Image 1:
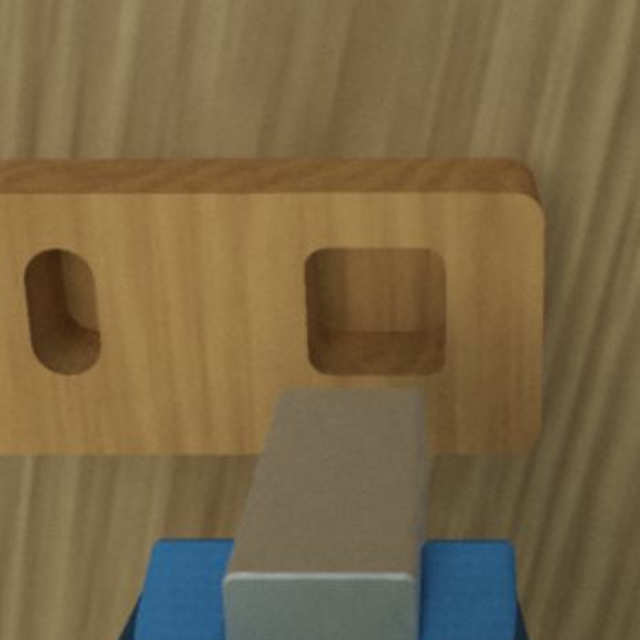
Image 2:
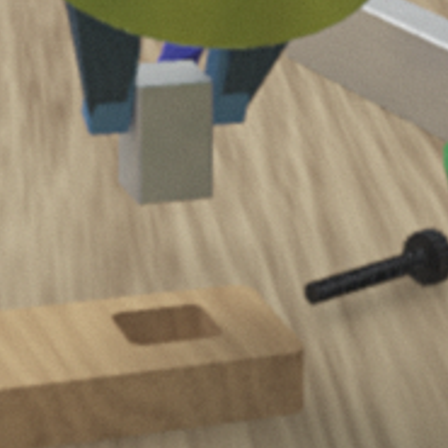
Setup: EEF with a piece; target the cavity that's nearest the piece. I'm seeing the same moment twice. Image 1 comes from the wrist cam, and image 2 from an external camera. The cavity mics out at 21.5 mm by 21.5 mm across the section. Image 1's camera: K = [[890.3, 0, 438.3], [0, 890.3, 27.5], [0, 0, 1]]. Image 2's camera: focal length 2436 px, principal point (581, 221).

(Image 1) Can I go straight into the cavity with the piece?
Yes. It's lined up and straight, so push it straight in.
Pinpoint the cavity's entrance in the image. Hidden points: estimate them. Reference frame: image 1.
(376, 312)
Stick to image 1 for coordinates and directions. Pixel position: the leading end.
(354, 451)
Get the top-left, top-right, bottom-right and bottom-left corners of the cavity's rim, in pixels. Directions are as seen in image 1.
(303, 248), (445, 247), (446, 375), (308, 375)
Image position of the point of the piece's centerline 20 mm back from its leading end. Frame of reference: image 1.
(332, 592)
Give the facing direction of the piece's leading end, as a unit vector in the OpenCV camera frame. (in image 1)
[0.01, -0.22, 0.98]
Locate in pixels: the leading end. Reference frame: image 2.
(165, 190)
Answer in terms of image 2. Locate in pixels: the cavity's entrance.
(166, 324)
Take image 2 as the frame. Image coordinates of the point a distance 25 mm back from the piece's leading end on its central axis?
(165, 81)
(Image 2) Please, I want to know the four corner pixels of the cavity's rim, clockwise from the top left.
(107, 313), (199, 302), (226, 336), (132, 347)
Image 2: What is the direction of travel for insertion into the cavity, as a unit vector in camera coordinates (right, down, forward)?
[-0.05, 0.94, 0.33]
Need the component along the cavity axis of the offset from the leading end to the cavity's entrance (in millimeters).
31.7 mm
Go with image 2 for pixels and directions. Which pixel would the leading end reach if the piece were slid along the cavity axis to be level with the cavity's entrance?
(166, 324)
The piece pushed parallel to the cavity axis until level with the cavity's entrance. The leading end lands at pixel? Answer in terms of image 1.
(375, 311)
